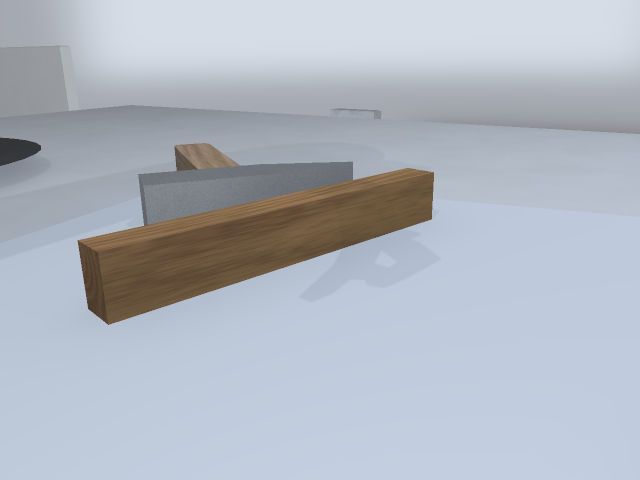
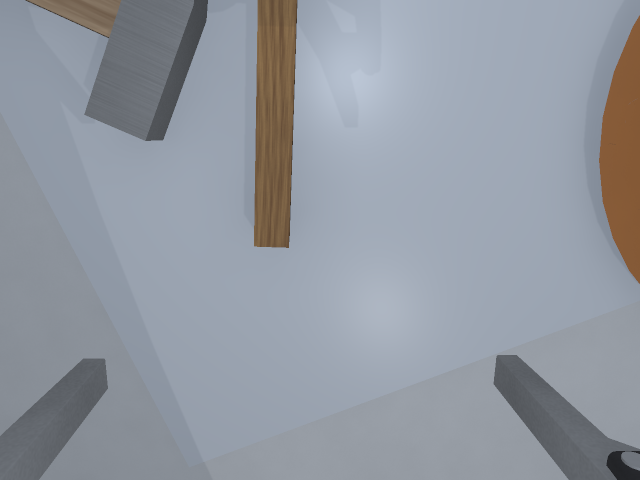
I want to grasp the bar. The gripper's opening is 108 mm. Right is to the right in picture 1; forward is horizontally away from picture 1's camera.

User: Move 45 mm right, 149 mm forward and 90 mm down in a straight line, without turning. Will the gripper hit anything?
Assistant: No
